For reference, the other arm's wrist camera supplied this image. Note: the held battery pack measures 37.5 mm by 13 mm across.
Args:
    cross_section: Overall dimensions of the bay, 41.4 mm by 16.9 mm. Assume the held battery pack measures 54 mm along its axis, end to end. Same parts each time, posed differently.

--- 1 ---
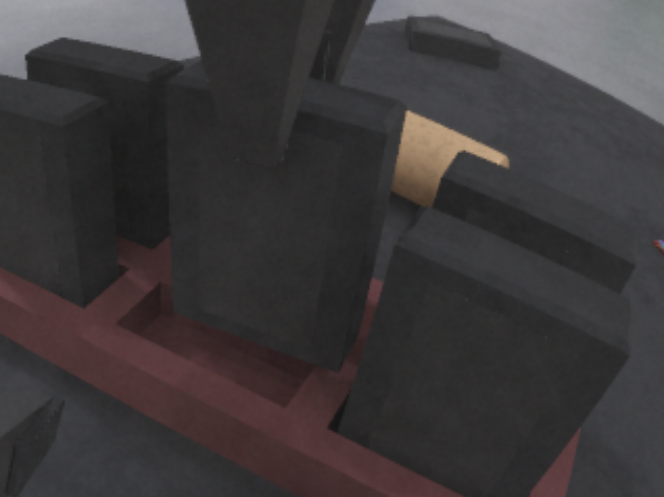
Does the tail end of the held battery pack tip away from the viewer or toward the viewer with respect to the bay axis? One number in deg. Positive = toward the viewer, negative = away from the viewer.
-1

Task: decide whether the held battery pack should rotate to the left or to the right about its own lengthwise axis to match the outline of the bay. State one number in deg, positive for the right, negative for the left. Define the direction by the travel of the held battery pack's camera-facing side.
-4

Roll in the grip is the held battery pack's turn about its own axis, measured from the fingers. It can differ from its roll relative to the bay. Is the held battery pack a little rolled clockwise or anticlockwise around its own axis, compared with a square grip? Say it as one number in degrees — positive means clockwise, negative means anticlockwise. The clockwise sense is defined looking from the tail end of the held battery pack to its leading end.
0

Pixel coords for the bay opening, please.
(217, 339)

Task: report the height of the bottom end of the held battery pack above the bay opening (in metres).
0.001 m

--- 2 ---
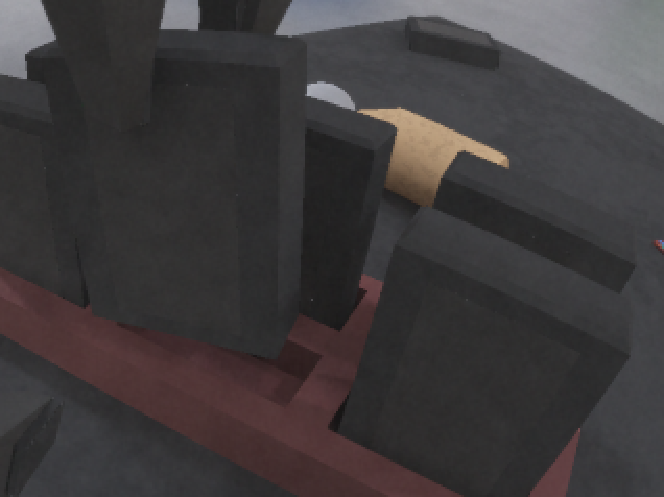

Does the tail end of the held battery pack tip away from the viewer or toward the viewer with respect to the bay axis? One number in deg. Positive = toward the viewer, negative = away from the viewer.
-3

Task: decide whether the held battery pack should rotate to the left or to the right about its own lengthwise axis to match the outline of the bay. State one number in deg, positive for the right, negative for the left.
-9

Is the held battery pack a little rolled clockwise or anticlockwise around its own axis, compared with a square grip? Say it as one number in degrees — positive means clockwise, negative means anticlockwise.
-19

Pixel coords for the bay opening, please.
(217, 339)

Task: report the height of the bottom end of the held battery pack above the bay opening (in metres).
0.011 m

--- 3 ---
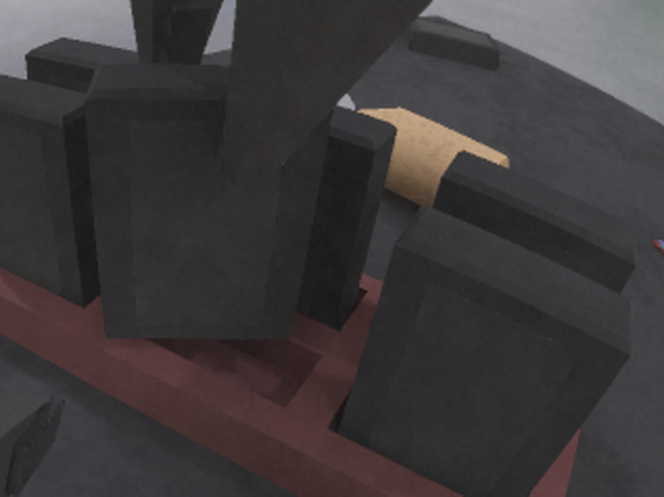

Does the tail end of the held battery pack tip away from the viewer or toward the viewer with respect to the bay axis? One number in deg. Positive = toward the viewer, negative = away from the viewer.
1

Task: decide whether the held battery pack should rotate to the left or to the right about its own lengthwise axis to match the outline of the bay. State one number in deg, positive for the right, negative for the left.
-34

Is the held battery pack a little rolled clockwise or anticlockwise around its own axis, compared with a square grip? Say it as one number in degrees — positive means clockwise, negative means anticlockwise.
30

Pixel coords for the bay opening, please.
(217, 339)

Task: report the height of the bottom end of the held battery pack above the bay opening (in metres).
0.002 m

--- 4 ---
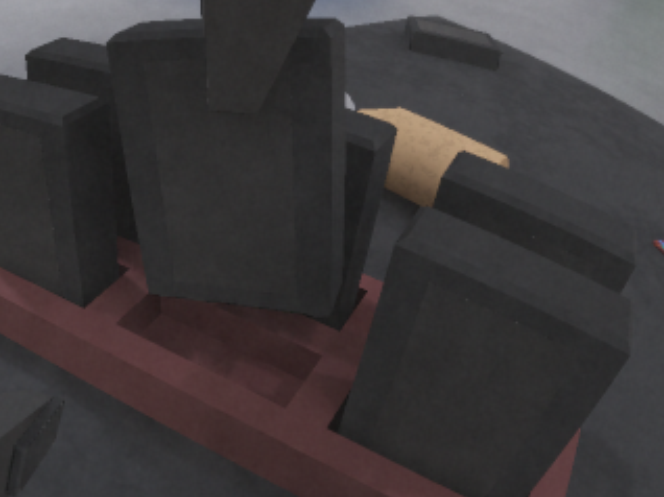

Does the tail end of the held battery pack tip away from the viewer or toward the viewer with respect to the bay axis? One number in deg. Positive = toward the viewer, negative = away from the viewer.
-7

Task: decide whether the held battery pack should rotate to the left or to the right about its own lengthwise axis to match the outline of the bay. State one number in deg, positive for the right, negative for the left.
-13

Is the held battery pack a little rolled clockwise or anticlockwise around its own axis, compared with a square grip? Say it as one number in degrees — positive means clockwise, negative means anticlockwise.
22

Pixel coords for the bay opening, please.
(217, 339)

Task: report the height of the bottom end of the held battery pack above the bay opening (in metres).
0.010 m

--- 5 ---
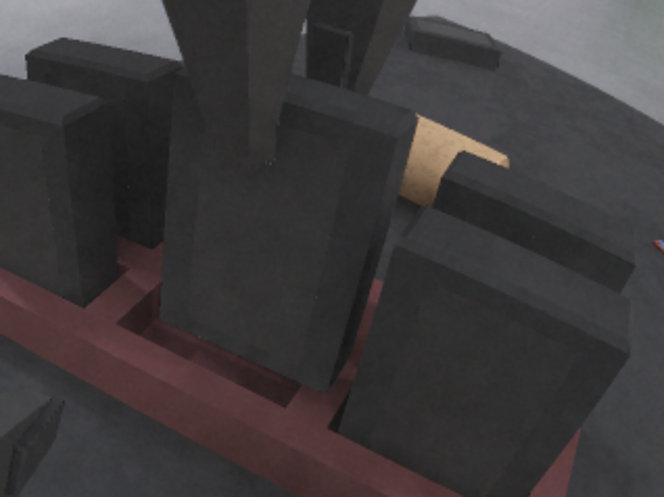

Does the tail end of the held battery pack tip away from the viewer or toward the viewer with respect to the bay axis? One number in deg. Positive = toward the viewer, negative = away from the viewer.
-5

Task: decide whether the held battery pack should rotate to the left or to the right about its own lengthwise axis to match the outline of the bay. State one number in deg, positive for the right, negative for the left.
-2

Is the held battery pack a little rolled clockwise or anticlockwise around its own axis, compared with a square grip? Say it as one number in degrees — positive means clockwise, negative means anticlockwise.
-15

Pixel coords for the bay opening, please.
(217, 339)

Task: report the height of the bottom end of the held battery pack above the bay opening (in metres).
0.002 m

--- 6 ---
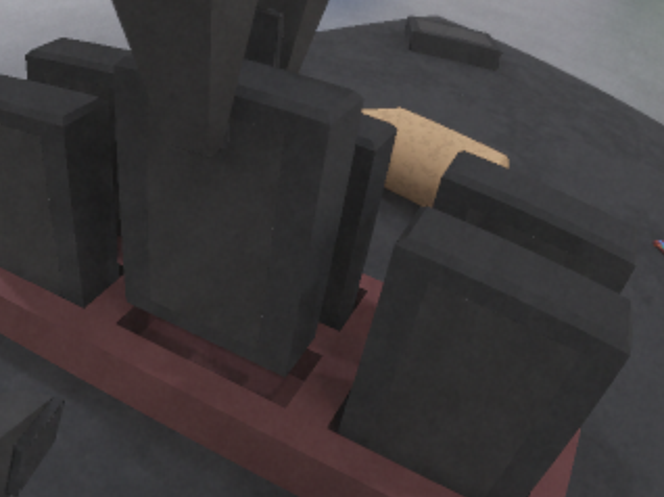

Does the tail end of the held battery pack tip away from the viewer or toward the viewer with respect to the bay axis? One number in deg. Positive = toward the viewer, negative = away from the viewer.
0

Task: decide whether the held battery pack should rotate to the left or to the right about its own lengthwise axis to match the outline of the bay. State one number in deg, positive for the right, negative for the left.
0

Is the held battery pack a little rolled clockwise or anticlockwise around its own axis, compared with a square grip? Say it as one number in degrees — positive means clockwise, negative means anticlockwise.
0

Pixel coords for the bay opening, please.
(217, 339)

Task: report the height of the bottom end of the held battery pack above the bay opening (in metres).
0.005 m

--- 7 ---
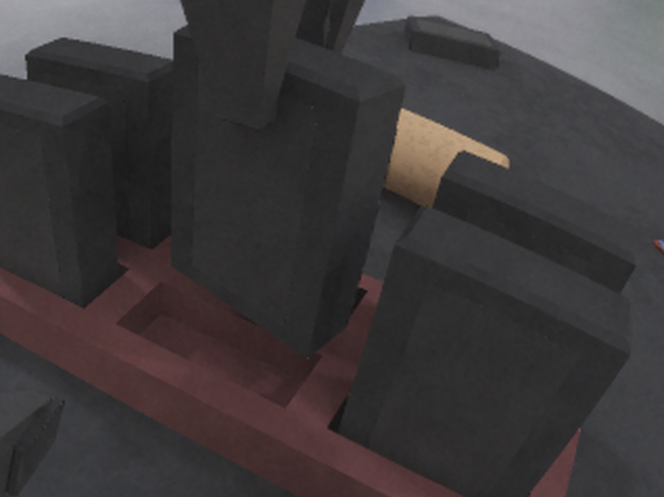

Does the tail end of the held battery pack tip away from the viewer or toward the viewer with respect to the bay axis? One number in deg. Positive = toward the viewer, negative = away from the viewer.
0

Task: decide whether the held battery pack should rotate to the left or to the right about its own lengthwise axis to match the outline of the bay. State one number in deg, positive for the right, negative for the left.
13

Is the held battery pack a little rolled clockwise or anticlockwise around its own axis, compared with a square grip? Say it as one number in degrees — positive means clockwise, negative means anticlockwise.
13

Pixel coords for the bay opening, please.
(217, 339)

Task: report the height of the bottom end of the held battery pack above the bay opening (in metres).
0.008 m

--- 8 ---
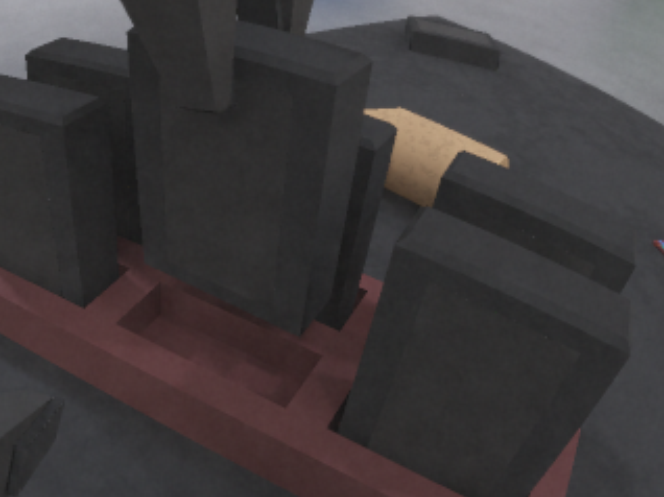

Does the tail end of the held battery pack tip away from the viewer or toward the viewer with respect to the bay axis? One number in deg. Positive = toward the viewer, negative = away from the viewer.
3

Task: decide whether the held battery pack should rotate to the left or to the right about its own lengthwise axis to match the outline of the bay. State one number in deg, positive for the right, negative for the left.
2

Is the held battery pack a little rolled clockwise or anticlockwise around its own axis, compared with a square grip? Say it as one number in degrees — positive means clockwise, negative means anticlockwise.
0

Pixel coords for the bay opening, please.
(217, 339)

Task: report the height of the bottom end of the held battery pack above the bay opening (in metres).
0.009 m
